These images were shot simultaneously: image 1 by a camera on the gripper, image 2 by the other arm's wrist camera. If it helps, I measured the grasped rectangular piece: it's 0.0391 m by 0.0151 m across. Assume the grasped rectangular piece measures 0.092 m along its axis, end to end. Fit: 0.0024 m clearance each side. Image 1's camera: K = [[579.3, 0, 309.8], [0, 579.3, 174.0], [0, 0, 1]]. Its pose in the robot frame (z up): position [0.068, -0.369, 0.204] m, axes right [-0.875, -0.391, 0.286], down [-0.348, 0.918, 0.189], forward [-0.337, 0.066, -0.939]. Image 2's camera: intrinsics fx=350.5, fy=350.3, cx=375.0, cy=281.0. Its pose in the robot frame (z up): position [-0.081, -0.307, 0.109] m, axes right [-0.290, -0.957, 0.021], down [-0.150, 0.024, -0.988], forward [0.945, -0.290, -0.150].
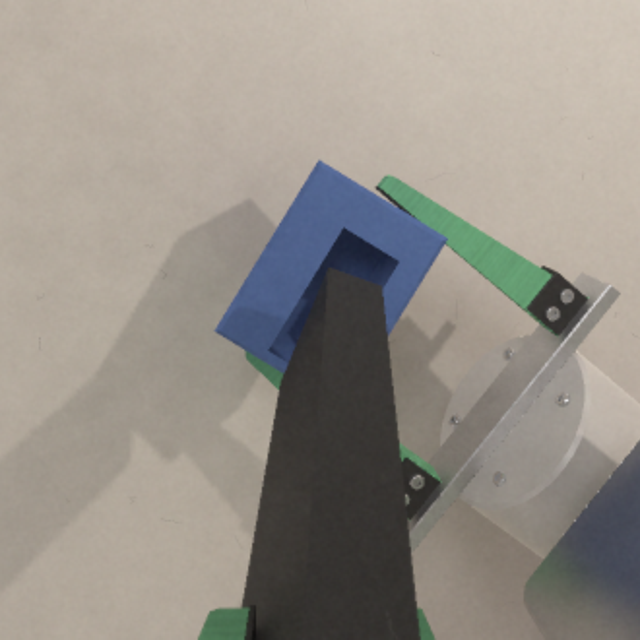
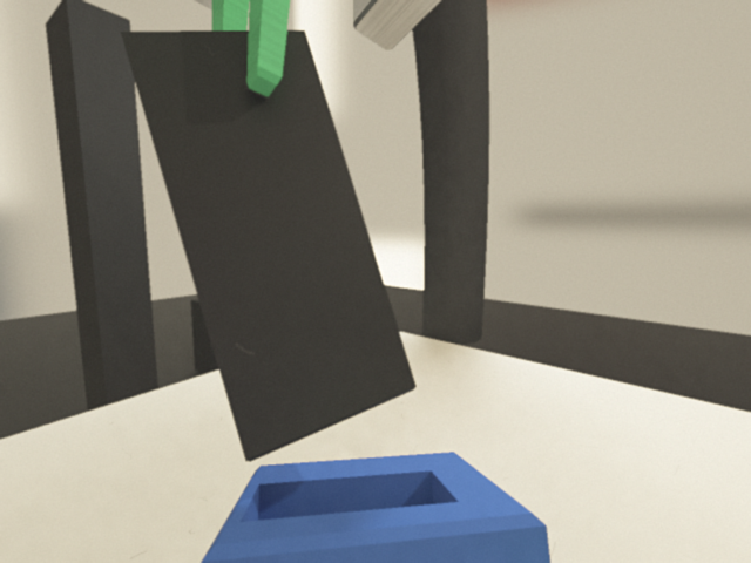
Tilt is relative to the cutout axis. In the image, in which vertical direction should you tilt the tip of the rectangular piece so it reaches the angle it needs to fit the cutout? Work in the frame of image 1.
Down

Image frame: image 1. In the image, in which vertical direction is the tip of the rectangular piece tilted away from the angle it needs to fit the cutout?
Up

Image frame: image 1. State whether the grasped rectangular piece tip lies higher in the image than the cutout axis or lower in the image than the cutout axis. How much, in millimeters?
lower, 3.8 mm

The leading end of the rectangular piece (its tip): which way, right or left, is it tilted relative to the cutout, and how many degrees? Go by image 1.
Right, 3°

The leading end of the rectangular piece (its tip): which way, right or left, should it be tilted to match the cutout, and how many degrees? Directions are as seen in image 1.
Left, 3°

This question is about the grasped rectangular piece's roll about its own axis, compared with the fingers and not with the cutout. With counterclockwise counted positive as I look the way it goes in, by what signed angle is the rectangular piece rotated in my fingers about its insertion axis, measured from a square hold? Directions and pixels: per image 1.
-21°

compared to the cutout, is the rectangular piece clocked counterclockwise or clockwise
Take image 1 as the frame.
counterclockwise

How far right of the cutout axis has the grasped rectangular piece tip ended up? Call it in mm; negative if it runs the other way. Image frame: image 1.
-1.7

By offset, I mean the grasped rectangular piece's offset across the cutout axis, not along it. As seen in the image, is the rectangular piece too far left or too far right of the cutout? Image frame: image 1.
Too far left
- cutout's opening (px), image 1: (333, 306)
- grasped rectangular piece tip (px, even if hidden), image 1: (329, 334)
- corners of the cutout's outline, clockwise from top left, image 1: (343, 227), (399, 261), (324, 384), (267, 350)
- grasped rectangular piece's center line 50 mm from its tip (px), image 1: (321, 484)
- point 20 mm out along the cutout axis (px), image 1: (336, 324)
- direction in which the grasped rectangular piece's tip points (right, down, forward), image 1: [0.06, -0.31, 0.95]
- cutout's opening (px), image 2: (350, 492)
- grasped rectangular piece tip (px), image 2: (332, 416)
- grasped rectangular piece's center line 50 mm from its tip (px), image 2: (271, 214)
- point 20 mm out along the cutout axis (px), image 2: (349, 400)
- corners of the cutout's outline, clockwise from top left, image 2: (259, 484), (431, 470), (458, 501), (240, 522)
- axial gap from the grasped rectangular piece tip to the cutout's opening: 16.7 mm
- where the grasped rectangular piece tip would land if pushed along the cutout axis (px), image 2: (332, 494)
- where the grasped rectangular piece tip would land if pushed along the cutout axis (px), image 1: (328, 318)

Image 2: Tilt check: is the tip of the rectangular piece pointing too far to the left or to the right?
right

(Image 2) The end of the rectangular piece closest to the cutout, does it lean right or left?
It leans right.
